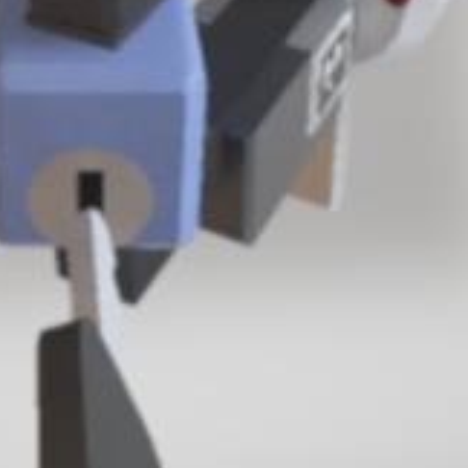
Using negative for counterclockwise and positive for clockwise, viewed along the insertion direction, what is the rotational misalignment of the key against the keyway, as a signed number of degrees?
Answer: -20.7°
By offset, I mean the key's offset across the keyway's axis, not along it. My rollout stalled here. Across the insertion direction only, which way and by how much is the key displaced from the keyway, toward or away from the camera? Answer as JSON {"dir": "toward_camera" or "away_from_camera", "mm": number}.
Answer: {"dir": "toward_camera", "mm": 4.0}
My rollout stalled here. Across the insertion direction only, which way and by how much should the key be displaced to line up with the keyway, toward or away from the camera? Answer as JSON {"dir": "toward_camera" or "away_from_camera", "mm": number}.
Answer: {"dir": "away_from_camera", "mm": 4.0}
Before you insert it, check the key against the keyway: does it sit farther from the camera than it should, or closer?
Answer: Closer
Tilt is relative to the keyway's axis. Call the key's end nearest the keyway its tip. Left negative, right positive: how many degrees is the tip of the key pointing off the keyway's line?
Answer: -2.7°
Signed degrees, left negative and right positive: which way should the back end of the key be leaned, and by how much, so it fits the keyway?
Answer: -2.7°
